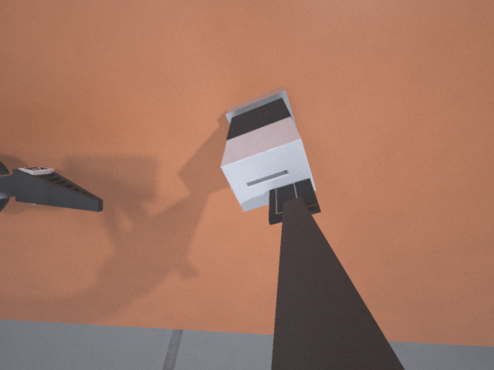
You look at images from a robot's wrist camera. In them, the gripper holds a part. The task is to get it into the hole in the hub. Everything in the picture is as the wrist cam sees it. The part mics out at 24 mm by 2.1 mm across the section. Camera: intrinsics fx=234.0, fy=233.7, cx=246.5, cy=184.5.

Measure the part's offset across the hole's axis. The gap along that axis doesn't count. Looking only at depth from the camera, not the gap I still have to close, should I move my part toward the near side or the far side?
Toward the near side.

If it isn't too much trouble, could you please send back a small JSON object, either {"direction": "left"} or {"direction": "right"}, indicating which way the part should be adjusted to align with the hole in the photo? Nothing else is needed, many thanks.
{"direction": "left"}

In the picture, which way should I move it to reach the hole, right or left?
left

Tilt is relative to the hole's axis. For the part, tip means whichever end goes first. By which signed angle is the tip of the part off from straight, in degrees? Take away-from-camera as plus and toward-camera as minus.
+6°
